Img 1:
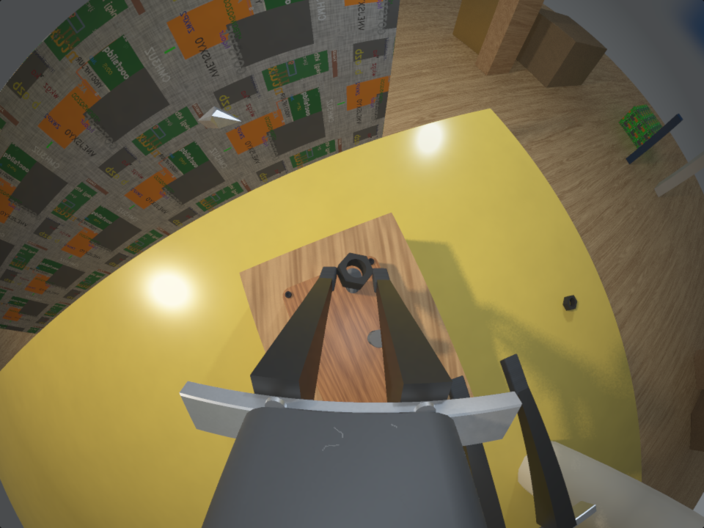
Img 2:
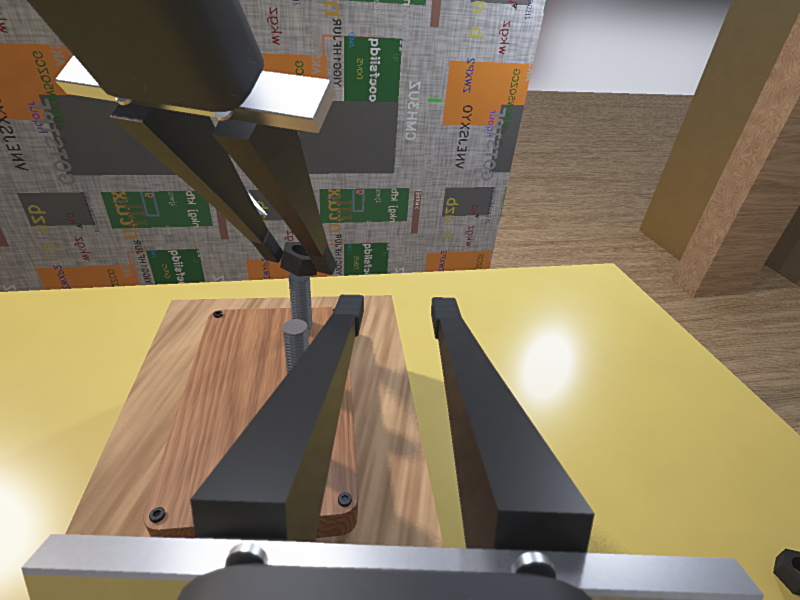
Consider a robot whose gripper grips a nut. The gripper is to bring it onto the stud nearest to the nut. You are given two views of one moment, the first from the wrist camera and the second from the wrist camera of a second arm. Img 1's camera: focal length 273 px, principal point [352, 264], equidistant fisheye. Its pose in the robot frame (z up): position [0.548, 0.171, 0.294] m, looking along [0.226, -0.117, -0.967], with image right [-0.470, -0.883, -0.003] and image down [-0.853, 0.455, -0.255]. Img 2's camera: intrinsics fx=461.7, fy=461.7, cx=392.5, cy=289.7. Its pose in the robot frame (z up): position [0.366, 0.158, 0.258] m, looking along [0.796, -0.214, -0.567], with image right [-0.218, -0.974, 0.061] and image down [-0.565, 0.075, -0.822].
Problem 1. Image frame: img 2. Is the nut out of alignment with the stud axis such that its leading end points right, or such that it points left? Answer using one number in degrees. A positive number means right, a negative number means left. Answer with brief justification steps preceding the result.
Leading end at [298, 267]
10 mm back along its center line: [302, 250]
If it were straight, that would be at [297, 250]
The difference has a component of 5.3 px right
At about 1.93 px/mm, that's 5.3 / 1.93 = 2.7 mm
Its upper end leans asin(2.7 / 10) = 16° that way, so its leading end points left
Final answer: -16
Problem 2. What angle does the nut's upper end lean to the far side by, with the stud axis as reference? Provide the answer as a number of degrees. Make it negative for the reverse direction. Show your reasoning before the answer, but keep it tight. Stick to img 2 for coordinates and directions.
Leading end at [298, 267]
10 mm back along its center line: [302, 250]
If it were straight, that would be at [297, 250]
The difference has a component of 0.7 px to the far side
At about 0.95 px/mm, that's 0.7 / 0.95 = 0.7 mm
Its upper end leans asin(0.7 / 10) = 4° that way, so its leading end points to the near side
Final answer: +4
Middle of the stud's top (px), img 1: [352, 276]
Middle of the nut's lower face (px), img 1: [352, 274]
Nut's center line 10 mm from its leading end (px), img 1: [356, 268]
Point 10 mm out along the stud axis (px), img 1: [352, 273]
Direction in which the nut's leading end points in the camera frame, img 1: [-0.21, 0.42, 0.88]
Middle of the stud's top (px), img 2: [299, 275]
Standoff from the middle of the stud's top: 5.3 mm
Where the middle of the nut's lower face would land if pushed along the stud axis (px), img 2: [299, 275]
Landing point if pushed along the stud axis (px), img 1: [352, 276]
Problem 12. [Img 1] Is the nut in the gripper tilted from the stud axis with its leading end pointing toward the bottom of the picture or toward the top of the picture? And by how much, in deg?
11 degrees down
